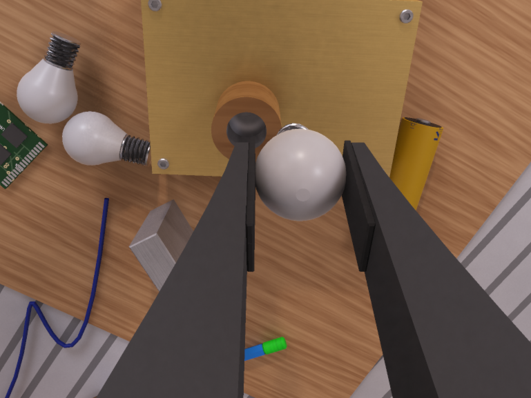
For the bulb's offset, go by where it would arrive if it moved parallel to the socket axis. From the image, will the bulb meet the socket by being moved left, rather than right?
Yes
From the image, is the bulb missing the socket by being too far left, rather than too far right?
No
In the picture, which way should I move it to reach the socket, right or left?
left
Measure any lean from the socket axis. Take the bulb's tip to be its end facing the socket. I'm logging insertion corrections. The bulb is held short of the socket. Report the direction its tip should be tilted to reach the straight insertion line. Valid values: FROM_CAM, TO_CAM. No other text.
TO_CAM
